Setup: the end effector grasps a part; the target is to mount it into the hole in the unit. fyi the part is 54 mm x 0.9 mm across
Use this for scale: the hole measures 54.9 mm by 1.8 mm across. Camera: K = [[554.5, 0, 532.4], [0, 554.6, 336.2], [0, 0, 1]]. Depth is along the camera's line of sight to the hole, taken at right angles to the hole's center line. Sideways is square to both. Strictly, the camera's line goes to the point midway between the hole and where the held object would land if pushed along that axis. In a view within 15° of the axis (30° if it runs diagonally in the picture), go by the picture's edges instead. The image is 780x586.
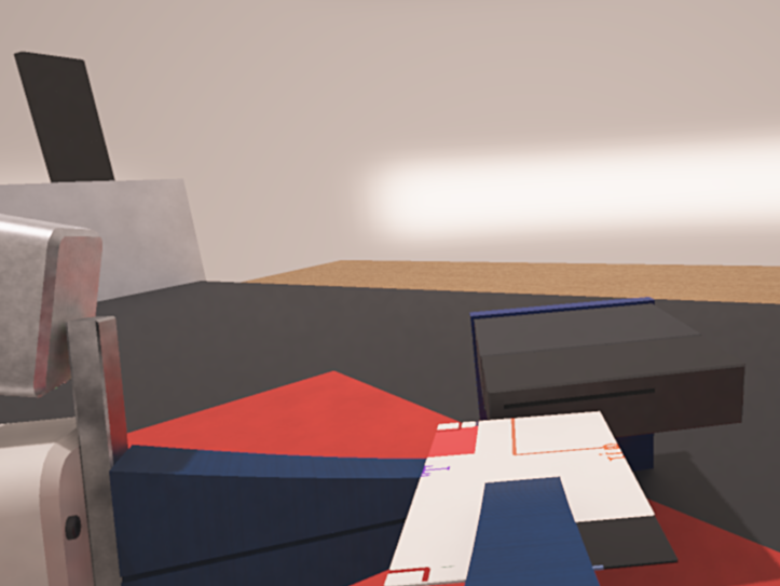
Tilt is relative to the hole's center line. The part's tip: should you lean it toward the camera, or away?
toward
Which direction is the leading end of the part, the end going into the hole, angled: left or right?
right
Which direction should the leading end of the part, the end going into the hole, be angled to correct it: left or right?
left
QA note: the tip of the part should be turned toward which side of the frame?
Left
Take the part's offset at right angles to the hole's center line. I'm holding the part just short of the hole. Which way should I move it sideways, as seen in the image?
Right.
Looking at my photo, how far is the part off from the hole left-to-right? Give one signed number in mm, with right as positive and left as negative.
-22.1 mm
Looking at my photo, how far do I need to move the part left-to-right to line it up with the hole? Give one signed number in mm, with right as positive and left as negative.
+22.1 mm
